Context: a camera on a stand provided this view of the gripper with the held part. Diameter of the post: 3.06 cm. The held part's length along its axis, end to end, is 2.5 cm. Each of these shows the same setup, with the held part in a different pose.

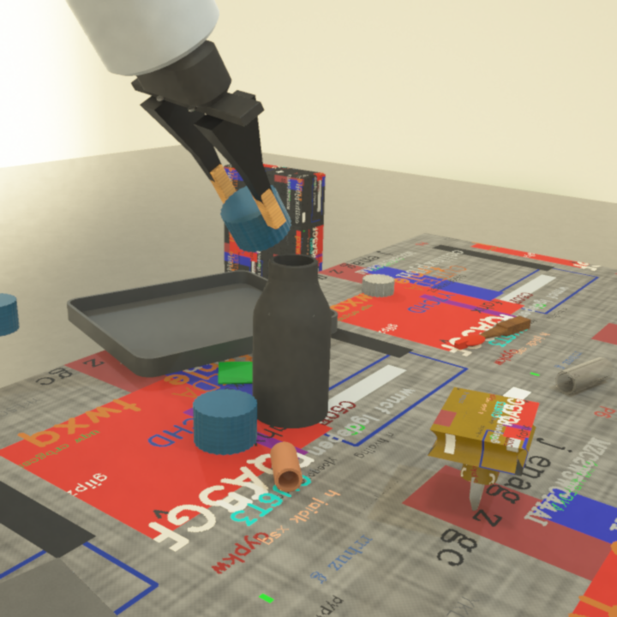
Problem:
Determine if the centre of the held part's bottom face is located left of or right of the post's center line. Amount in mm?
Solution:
19 mm left
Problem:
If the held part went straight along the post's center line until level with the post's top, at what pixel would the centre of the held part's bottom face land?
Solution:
(263, 247)
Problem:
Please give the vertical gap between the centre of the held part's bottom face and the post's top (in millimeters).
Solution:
11

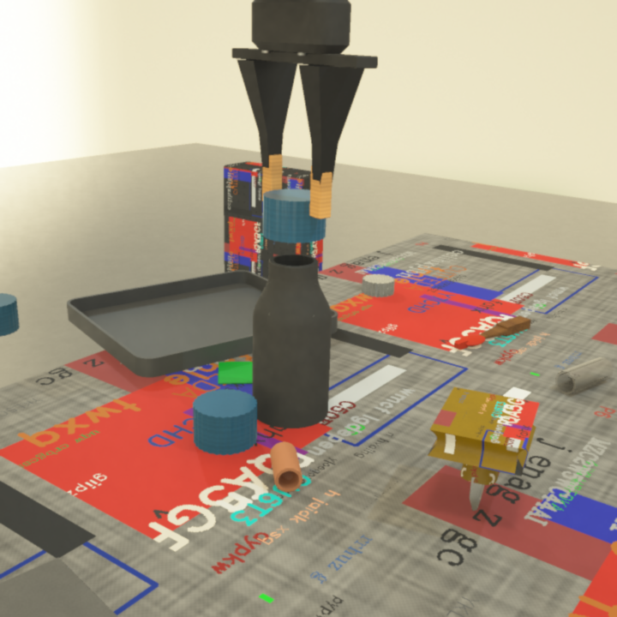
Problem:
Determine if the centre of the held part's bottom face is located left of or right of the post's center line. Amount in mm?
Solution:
0 mm
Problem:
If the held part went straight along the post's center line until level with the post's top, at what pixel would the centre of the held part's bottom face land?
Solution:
(293, 260)
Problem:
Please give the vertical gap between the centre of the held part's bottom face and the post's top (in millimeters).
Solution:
16

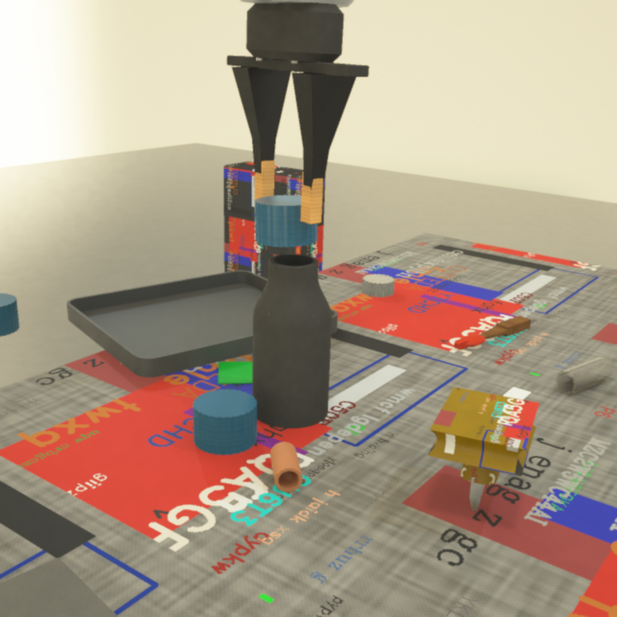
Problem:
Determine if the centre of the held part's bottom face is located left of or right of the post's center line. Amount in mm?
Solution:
5 mm left
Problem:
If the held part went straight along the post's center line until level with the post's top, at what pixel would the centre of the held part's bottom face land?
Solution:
(286, 257)
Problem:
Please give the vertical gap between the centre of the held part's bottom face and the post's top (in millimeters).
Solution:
11

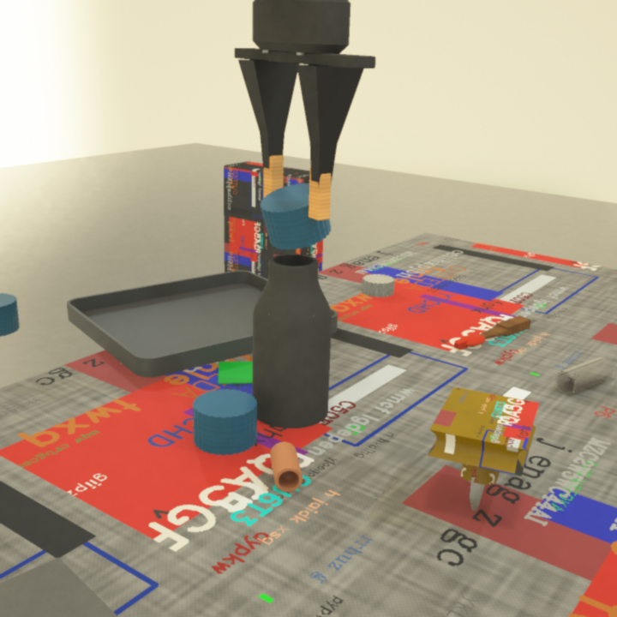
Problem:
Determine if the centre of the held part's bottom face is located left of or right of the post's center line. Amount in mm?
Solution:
4 mm right
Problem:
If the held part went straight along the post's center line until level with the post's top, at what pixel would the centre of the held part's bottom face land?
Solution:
(299, 260)
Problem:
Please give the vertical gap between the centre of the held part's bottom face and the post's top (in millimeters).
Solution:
17

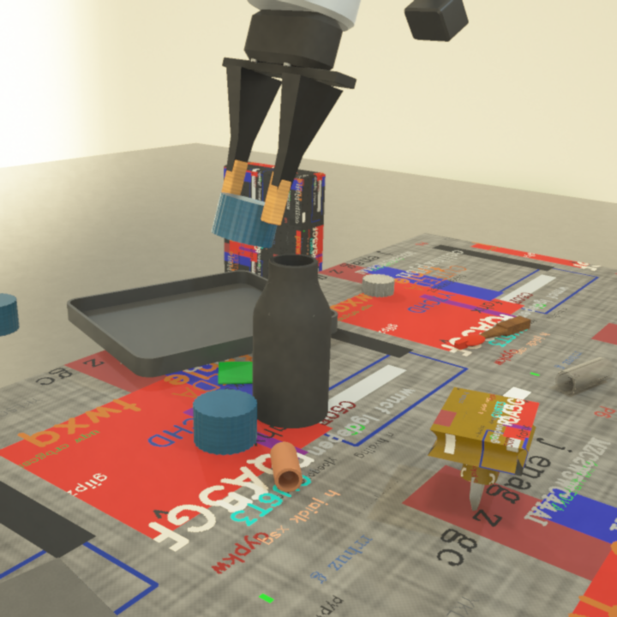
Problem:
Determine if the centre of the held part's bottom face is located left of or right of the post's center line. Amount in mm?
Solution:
32 mm left
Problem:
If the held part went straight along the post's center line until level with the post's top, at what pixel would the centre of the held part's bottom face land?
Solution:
(241, 256)
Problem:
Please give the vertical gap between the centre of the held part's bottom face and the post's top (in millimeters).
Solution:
11

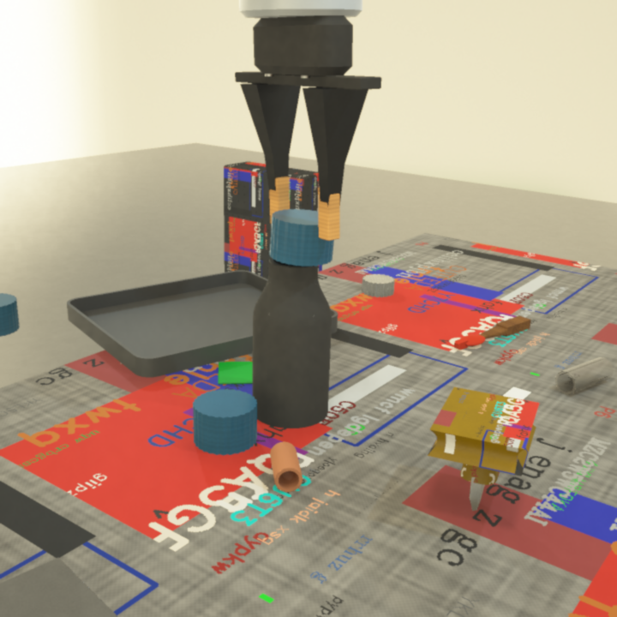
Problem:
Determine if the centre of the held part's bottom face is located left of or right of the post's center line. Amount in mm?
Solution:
4 mm right
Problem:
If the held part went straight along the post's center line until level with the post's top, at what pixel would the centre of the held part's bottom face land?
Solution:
(300, 263)
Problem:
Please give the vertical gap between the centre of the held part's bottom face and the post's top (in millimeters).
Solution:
4

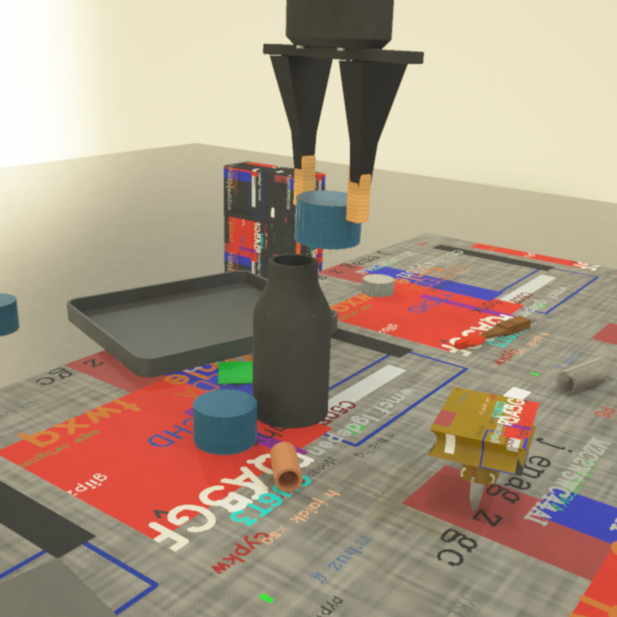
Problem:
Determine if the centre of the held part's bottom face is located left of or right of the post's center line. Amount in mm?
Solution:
20 mm right
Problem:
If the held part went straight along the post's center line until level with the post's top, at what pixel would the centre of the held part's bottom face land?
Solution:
(326, 271)
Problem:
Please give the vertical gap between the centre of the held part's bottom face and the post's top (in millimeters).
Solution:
19

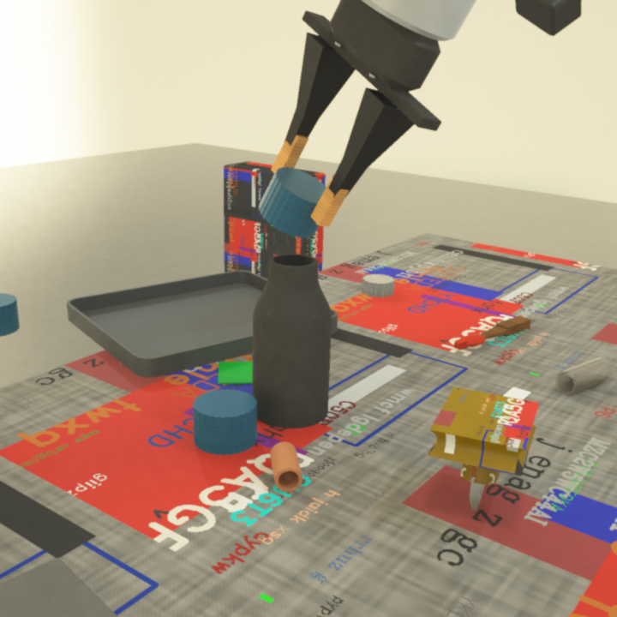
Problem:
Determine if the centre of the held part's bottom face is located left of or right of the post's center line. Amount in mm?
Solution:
4 mm left
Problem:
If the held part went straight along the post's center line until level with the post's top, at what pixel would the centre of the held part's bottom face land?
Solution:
(286, 257)
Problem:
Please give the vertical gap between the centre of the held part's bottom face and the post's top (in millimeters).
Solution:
24
